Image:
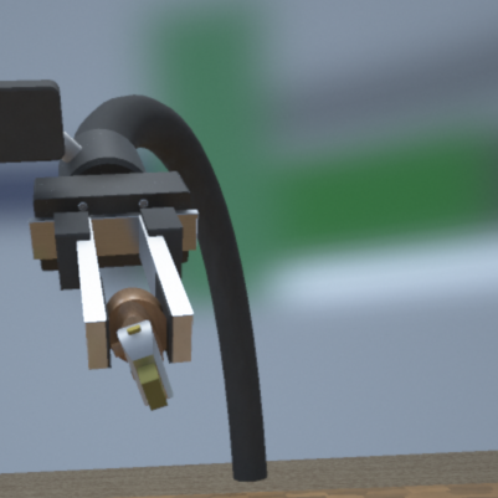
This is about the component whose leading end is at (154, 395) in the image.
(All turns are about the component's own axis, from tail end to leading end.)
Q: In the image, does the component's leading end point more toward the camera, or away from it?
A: toward
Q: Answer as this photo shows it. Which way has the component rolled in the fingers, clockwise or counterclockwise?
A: counterclockwise
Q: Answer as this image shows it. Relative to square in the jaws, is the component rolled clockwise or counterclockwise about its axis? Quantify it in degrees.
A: counterclockwise, 16°
